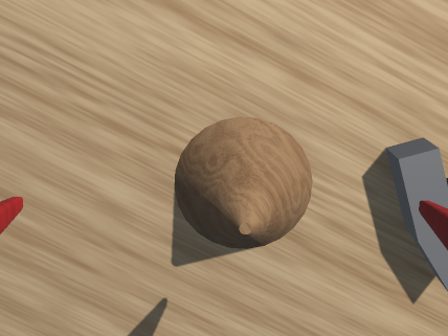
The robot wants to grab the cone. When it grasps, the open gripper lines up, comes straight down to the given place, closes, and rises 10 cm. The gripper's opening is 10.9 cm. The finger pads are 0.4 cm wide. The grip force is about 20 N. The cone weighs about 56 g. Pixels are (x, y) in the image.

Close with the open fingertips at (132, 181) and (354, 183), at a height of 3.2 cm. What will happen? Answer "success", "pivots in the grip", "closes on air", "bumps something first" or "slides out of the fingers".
slides out of the fingers
